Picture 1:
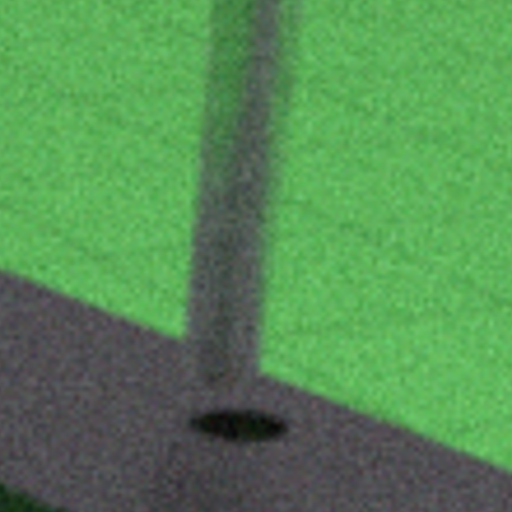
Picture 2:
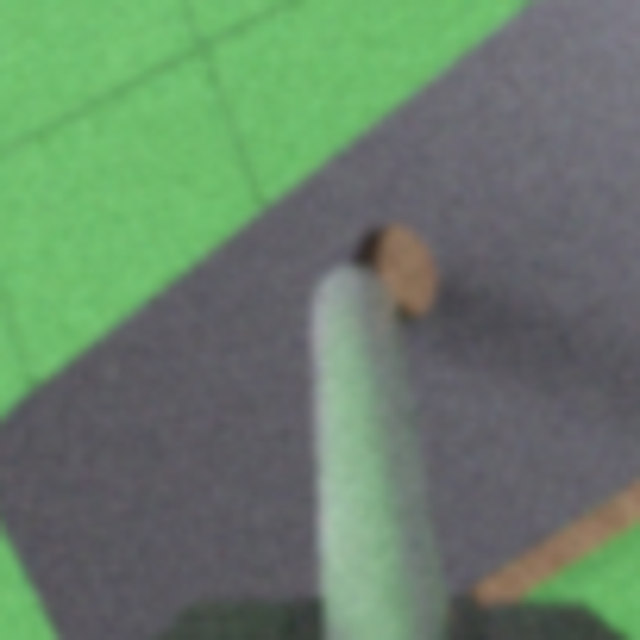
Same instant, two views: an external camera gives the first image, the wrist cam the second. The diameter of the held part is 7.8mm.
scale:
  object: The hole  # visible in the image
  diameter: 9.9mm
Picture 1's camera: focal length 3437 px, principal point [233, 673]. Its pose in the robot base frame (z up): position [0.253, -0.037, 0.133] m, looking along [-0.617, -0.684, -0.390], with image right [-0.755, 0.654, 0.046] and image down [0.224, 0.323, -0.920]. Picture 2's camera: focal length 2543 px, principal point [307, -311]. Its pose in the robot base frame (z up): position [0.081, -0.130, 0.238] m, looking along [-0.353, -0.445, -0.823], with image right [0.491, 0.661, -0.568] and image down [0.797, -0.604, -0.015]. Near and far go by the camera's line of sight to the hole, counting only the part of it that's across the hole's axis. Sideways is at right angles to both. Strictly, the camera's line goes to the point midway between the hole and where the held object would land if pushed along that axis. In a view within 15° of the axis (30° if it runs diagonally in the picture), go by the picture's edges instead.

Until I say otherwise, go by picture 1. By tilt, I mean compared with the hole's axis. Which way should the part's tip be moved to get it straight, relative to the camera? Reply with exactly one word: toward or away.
toward

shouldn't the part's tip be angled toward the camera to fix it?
yes

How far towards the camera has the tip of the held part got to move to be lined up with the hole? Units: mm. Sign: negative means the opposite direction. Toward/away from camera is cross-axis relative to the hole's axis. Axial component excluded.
-0.2

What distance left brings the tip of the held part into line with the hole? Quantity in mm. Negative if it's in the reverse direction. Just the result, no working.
-1.9
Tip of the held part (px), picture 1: [222, 356]
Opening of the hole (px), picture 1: [238, 425]
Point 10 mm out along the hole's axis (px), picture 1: [243, 325]
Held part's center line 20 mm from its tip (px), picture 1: [235, 222]
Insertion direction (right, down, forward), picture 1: [-0.05, 0.92, 0.39]
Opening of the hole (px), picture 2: [392, 274]
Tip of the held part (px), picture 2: [354, 306]
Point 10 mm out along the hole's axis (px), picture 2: [336, 292]
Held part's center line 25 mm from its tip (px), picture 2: [361, 377]
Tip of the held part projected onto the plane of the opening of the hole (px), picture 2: [392, 293]
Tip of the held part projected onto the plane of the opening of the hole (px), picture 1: [218, 425]
